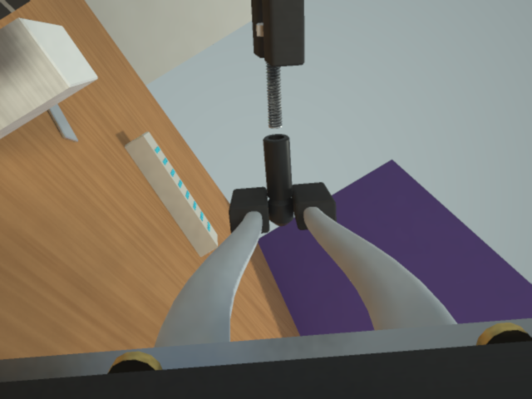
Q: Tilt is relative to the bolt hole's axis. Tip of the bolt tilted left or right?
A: Left

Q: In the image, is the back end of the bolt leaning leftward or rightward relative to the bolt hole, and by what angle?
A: Rightward, 2°
